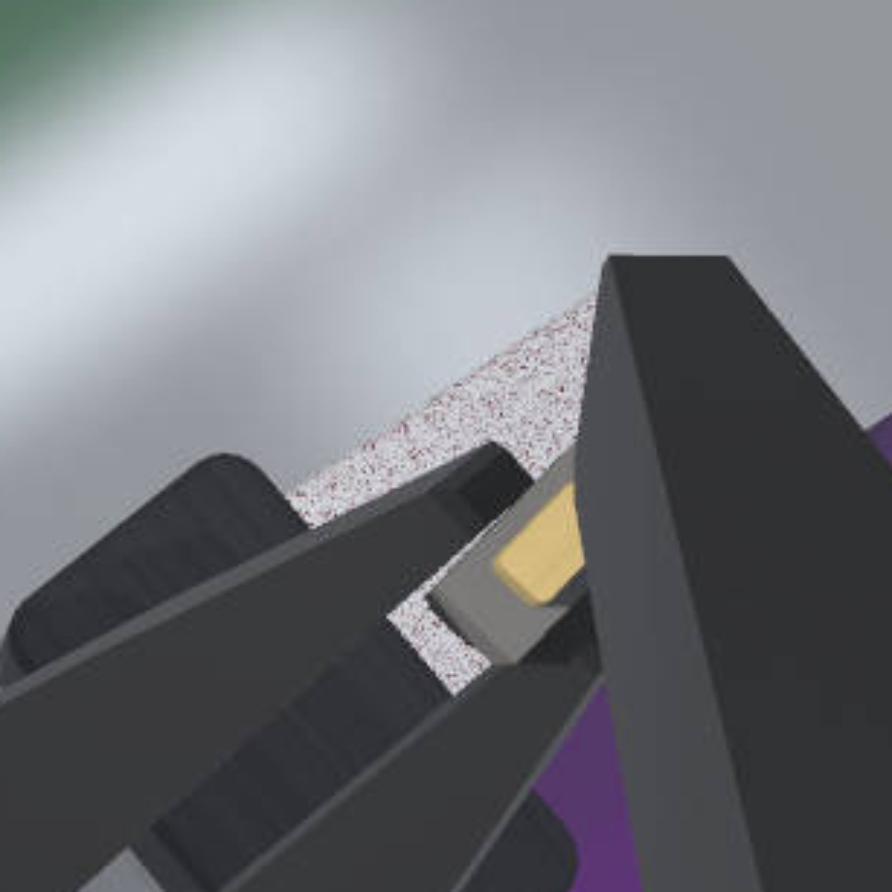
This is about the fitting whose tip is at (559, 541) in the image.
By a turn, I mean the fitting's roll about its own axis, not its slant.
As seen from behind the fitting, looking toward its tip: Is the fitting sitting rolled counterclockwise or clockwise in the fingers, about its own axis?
Clockwise

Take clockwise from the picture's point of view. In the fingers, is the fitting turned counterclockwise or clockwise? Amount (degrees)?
4° counterclockwise
